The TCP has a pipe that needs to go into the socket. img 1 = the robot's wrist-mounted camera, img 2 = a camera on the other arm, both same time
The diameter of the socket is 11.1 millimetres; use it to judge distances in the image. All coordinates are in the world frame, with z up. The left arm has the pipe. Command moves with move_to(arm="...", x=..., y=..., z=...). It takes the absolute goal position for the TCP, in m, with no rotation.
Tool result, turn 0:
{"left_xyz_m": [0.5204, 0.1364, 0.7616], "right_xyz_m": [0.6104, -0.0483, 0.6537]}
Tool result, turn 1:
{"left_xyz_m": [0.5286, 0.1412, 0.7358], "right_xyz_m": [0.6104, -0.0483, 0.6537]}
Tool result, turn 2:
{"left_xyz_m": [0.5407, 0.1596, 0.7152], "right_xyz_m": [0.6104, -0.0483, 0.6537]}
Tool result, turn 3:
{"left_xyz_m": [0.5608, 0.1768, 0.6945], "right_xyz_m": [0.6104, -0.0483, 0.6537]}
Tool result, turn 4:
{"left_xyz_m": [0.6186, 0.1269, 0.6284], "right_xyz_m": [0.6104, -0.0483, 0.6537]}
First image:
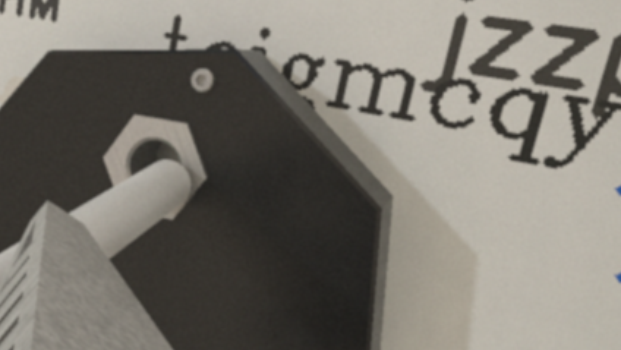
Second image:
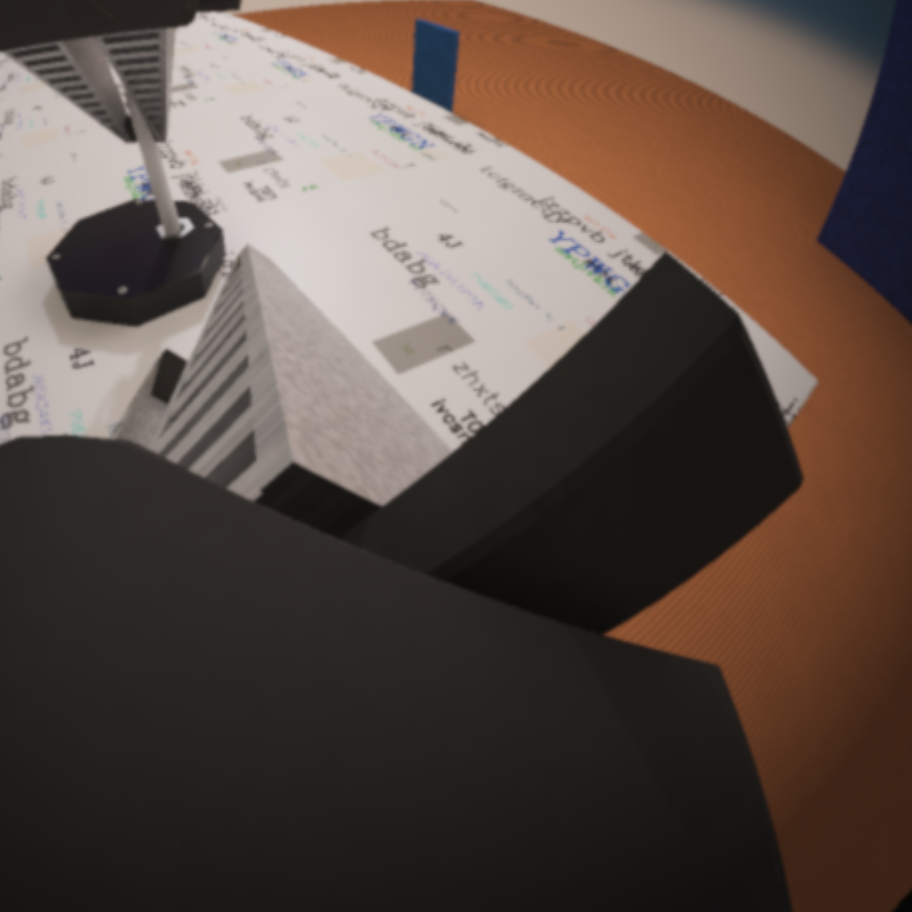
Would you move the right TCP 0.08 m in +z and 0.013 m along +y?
move_to(arm="right", x=0.6104, y=-0.0353, z=0.7337)
